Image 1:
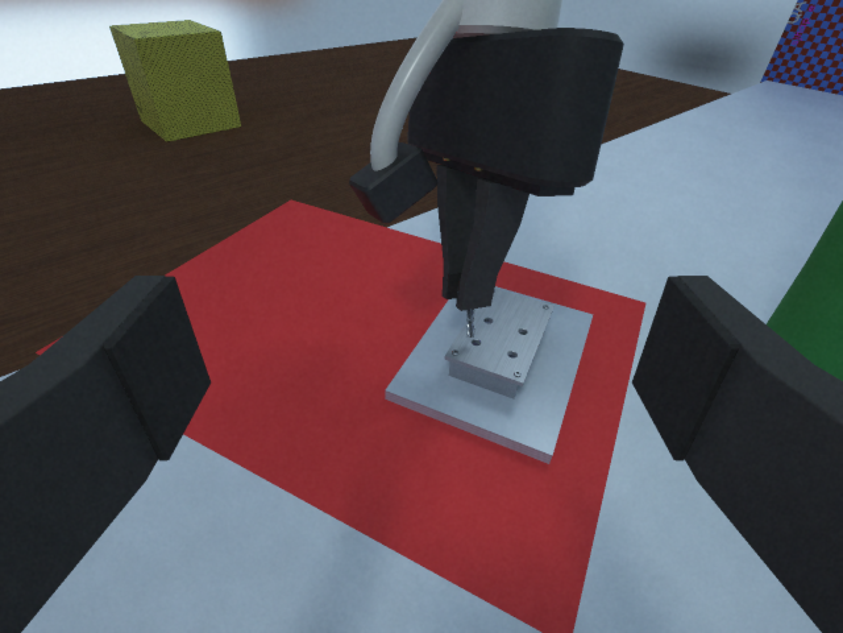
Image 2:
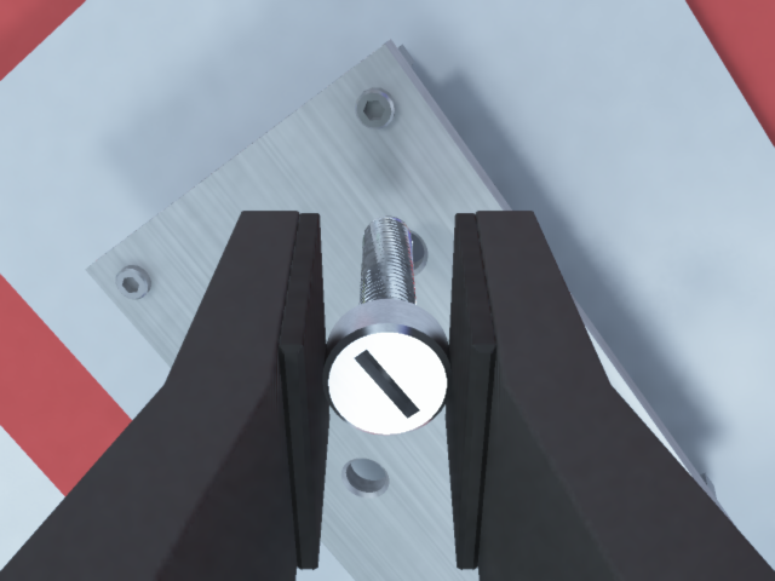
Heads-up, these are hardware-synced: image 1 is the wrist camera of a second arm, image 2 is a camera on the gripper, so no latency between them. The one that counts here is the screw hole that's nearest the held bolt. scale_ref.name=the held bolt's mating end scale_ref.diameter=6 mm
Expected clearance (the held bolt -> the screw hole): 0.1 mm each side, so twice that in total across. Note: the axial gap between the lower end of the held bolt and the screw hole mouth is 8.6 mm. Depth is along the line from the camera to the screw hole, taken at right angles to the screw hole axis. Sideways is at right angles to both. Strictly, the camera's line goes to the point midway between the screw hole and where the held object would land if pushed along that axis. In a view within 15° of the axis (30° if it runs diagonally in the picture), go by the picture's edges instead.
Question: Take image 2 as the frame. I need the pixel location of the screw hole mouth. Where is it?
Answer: (400, 253)
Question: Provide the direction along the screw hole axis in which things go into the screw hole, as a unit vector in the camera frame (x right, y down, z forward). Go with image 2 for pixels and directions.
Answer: [0.20, -0.43, 0.88]
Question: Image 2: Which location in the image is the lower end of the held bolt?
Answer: (387, 237)
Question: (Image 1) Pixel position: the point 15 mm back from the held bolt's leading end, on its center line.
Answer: (470, 317)
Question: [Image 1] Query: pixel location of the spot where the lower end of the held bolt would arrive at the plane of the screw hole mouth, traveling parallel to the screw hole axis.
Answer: (469, 344)
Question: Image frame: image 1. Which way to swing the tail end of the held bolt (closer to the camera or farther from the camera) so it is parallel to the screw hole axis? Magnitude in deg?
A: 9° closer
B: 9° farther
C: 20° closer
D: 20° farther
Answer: A
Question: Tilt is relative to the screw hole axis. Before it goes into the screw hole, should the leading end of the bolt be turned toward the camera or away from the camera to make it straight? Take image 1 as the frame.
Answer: away
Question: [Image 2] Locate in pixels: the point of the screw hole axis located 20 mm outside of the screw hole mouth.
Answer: (367, 322)
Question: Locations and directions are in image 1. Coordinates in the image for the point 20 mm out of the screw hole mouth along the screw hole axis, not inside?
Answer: (479, 320)
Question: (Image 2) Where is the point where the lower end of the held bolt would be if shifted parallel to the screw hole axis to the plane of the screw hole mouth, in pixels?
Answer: (400, 213)
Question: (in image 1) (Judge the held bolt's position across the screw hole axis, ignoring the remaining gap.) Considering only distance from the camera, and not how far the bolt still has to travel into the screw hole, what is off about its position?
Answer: It is too close to the camera
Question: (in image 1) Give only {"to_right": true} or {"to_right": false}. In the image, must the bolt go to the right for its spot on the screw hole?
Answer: {"to_right": true}
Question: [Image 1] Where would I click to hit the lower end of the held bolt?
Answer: (470, 335)
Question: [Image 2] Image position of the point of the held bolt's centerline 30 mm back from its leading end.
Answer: (387, 360)
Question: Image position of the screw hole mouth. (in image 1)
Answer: (476, 342)
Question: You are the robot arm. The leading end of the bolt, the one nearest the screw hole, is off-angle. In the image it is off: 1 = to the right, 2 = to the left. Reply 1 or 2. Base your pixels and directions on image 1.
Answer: 1
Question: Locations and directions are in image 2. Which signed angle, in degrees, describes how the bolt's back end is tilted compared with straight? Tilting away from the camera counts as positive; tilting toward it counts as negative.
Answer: -5°
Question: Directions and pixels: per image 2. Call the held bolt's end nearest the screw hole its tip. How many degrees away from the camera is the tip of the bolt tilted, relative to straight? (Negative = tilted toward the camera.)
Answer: 5°
